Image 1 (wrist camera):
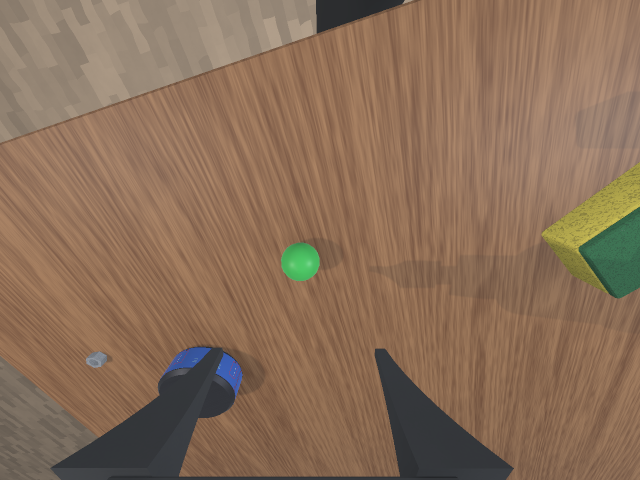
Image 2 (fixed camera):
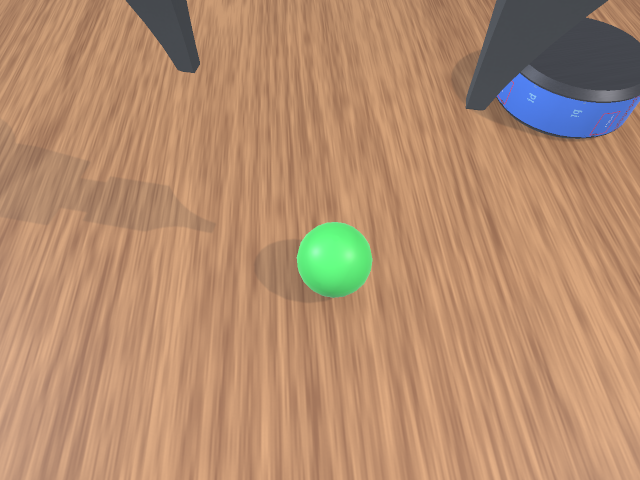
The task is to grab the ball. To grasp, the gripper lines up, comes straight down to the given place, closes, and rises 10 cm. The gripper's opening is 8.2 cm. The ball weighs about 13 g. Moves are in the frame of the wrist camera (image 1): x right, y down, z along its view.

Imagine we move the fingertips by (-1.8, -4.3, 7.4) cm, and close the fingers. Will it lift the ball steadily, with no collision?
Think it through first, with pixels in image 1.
Open fingertips: (239, 259) and (332, 260)
Their height above the table: 2.0 cm
Way in: clear.
The fingers overlap it by 1.4 cm from their tips.
Width at the pads: 3.2 cm
Once gripped, the pads press on it about 10° from head-on.
Weight: about 13 g
Center of mass: (300, 261), 0.4 cm horizontally from the middle of where it's gripped
The pads can hold that.
Answer: Yes.

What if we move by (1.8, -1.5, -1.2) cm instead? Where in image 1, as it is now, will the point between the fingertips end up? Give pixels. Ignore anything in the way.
(334, 332)

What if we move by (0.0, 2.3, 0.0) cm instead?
(299, 393)
